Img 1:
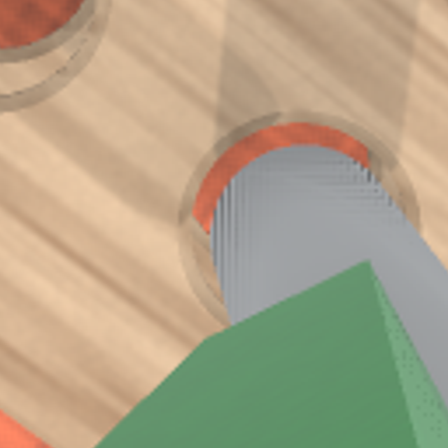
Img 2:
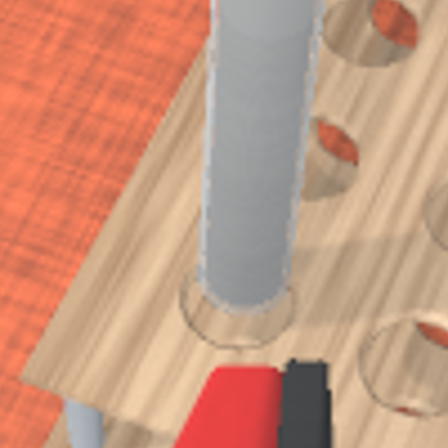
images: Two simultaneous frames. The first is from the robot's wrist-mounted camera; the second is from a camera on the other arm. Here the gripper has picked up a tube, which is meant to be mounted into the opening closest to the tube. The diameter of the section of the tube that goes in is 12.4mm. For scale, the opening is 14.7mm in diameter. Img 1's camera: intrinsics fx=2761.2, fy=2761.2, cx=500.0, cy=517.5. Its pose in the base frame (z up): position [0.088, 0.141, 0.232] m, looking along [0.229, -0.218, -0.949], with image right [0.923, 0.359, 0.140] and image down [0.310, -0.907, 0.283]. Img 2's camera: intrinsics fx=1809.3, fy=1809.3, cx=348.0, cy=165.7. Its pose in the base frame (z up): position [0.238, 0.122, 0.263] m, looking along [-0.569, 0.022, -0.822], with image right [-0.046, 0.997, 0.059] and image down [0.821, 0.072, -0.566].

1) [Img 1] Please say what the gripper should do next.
Tilt the tube's rear end 2° down in the image, pivoting on its tip. Then guide it straight in.
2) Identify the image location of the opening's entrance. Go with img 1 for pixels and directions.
[299, 232]
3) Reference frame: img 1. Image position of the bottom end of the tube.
[303, 236]
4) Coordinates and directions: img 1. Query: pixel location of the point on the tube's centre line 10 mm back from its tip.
[315, 260]
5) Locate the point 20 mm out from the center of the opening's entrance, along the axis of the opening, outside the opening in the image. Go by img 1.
[323, 293]
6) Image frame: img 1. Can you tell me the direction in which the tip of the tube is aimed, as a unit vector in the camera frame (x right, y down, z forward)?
[-0.15, -0.25, 0.96]
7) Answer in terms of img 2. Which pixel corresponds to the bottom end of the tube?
[243, 280]
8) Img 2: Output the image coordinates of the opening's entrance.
[239, 297]
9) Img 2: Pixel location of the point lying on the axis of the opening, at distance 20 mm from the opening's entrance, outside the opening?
[240, 218]
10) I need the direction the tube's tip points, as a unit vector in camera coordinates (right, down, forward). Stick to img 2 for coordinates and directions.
[-0.09, 0.57, 0.82]
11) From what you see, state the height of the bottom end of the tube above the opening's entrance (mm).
4 mm
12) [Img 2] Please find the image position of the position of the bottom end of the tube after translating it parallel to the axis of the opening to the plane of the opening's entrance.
[242, 296]
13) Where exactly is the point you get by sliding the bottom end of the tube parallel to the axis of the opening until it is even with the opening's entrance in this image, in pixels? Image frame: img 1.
[298, 225]
